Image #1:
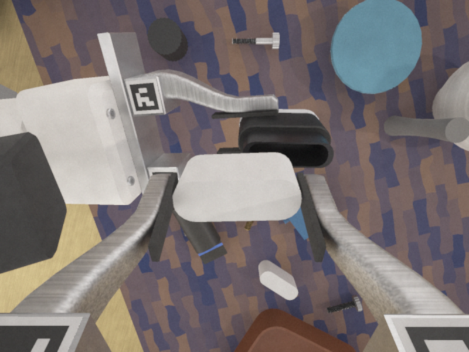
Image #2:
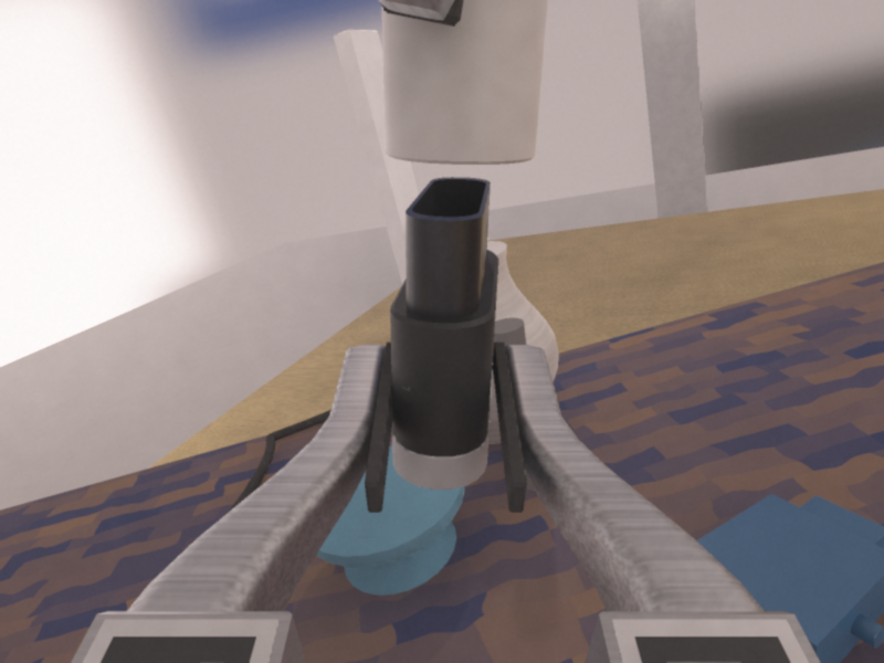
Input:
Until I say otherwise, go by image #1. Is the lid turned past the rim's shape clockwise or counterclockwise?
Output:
counterclockwise
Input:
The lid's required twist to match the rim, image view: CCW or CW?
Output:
CW
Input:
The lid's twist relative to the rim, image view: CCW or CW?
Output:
CCW
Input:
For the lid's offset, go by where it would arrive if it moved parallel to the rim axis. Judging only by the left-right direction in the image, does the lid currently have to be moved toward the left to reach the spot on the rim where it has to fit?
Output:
No
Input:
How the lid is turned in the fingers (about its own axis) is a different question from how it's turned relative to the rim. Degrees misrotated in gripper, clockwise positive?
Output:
-3°
